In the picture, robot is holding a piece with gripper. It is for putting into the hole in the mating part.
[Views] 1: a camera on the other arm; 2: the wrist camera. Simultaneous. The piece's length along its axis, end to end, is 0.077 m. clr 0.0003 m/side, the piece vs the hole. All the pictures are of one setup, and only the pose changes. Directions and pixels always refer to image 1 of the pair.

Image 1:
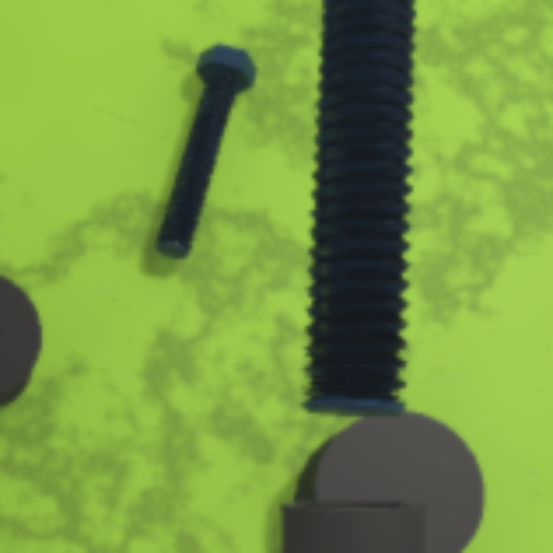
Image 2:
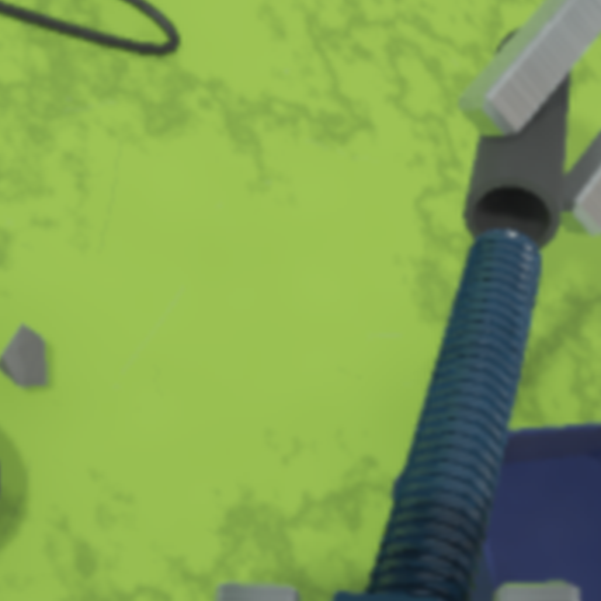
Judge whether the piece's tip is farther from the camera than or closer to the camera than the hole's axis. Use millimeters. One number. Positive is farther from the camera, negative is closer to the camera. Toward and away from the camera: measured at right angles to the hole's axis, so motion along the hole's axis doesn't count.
0.0
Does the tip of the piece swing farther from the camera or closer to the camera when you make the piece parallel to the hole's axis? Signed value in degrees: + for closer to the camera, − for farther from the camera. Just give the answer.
-3
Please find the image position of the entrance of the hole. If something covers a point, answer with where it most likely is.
(354, 505)

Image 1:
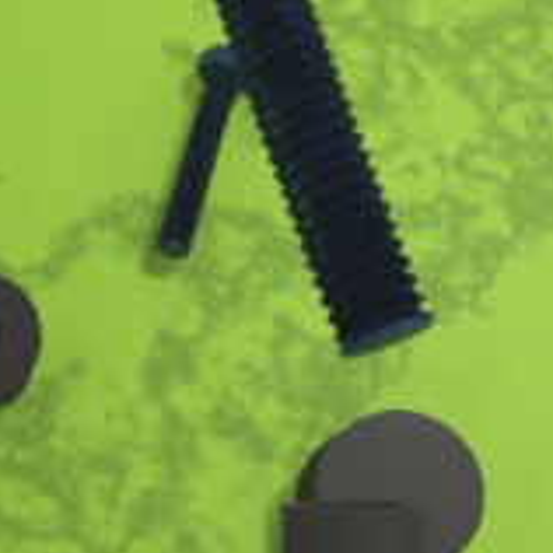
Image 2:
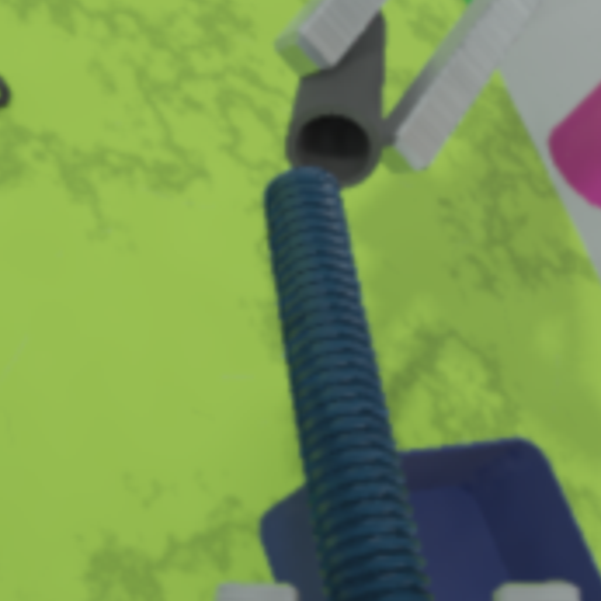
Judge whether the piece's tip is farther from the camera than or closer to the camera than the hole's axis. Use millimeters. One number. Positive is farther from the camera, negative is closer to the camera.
1.2
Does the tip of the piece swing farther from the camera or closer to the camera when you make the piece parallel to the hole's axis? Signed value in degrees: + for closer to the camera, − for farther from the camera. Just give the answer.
-2
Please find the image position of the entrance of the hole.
(354, 505)

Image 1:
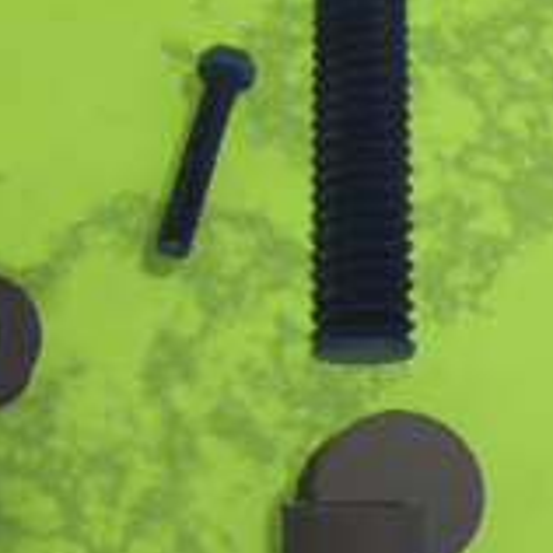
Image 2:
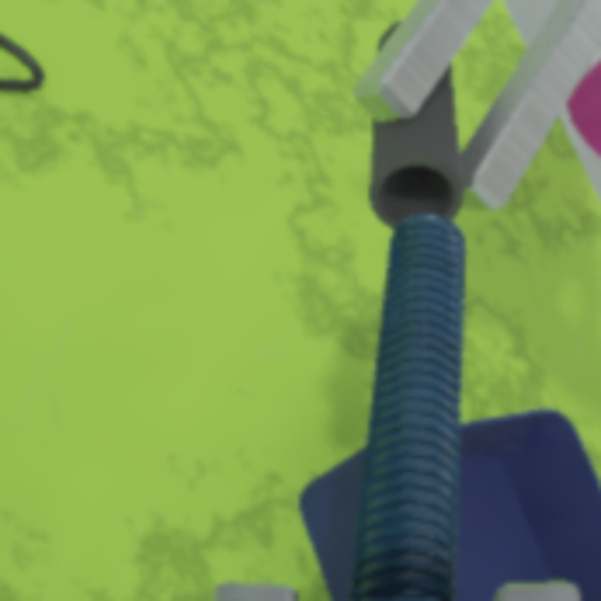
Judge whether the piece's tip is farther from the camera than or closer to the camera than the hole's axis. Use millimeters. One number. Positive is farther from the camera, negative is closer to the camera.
-3.1
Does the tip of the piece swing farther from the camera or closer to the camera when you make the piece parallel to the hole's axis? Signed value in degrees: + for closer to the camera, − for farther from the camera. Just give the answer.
-5
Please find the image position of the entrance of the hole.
(354, 505)
